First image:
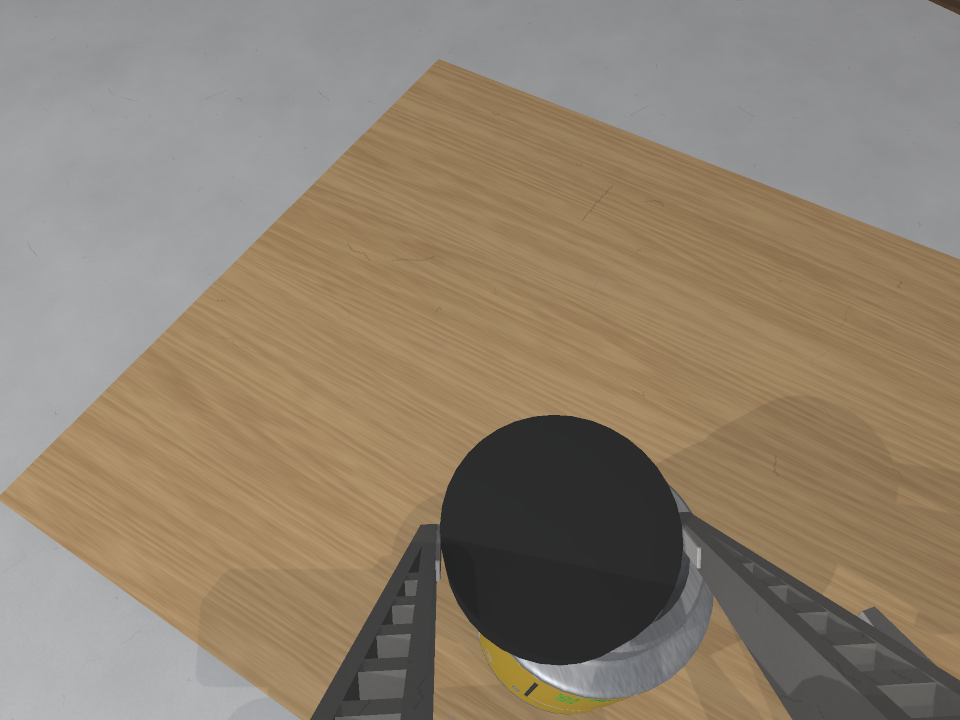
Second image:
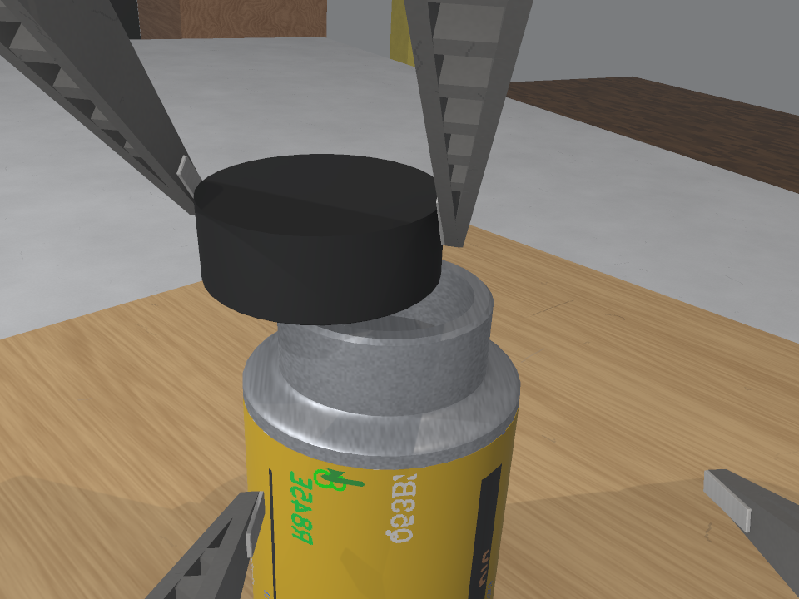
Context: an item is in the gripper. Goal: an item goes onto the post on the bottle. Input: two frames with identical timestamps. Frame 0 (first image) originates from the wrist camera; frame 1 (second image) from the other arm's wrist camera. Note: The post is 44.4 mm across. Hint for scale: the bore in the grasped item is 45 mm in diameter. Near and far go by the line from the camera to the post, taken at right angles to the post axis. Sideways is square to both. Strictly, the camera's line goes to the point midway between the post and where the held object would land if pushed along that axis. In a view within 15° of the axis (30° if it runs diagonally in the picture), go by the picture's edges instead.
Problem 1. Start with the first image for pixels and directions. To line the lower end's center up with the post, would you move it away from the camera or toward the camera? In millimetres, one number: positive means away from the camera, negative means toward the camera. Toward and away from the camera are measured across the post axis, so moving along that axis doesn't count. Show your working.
The first image: lower end at (552, 546), post at (609, 546)
The second image: lower end at (323, 268), post at (385, 289)
Let g be the gap along the axis, d the offset away from the first image's camera, and s the offset to the right in the first image
s ≈ -11.0 mm
In the first image it looks -7.4 mm out along the axis: 0.32 g + 0.94 d + 0.1 s = -7.4
In the second image it looks 3.7 mm out along the axis: 0.91 g + 0.29 d - 0.31 s = 3.7
Solving: g = 2.8 mm, d = -7.6 mm
Answer: 7.6
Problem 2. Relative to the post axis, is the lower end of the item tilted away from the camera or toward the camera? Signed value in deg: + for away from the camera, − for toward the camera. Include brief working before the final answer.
If it were straight, the item would be seen about 17° from end-on
It's seen about 15° from end-on
Its rear end leans 17 - 15 = 2° toward the camera, so its lower end points away from the camera
Answer: 2
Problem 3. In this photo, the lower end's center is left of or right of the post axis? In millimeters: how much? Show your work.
Lower end at (552, 546), post at (609, 546)
Gap along the axis ≈ 2.8 mm
Pushed straight on, it lands at (551, 549)
Its miss has a component of 50.0 px left
Scale that way ≈ 4.55 px/mm
Offset = 50.0 / 4.55 = 11.0 mm
Answer: 11.0 mm left
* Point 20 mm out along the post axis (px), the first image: (627, 519)
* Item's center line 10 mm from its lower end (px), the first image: (557, 534)
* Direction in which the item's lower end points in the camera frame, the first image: [0.00, 0.49, 0.87]
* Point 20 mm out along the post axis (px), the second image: (389, 195)
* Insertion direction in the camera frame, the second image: [-0.05, 0.90, 0.43]
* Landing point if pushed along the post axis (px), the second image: (323, 281)
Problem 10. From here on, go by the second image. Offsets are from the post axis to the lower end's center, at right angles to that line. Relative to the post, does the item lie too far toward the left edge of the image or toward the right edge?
It lies too far toward the left edge.
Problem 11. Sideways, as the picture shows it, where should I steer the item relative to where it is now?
Further right
